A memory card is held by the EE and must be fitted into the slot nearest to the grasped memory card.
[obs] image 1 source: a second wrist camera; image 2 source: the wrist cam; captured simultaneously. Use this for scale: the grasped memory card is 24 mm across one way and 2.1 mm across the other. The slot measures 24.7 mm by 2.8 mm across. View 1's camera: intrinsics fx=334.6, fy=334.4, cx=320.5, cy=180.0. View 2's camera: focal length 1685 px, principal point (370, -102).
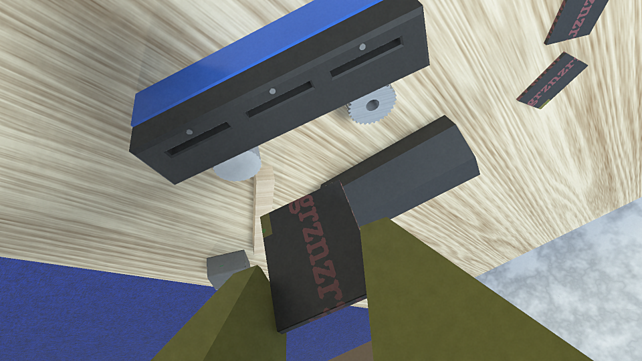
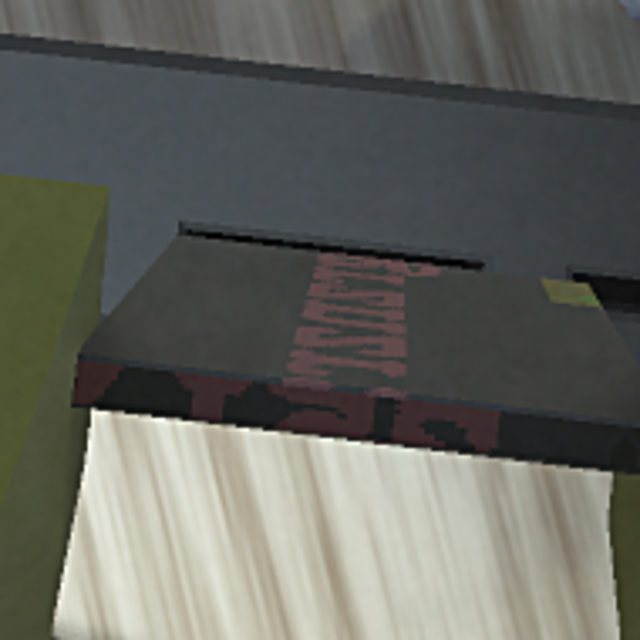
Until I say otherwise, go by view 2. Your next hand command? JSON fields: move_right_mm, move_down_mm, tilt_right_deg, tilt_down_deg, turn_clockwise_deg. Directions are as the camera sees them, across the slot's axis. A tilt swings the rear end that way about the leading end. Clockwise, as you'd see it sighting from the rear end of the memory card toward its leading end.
{"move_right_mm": -2.2, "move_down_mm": 1.7, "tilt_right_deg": 3, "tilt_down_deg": -6, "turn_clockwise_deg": 0}
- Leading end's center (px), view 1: (300, 200)
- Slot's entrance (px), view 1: (278, 101)
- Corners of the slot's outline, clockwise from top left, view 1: (245, 113), (310, 82), (313, 88), (249, 119)
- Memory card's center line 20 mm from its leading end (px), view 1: (317, 262)
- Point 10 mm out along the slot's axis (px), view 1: (284, 120)
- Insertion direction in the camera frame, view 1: [-0.24, -0.76, 0.61]
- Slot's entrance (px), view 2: (334, 263)
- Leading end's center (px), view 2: (379, 276)
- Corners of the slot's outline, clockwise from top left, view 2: (186, 229), (485, 262), (481, 297), (181, 264)
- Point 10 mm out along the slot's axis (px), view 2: (335, 271)
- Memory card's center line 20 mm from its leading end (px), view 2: (375, 351)
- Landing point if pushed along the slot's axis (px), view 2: (360, 242)
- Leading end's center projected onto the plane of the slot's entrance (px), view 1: (276, 107)
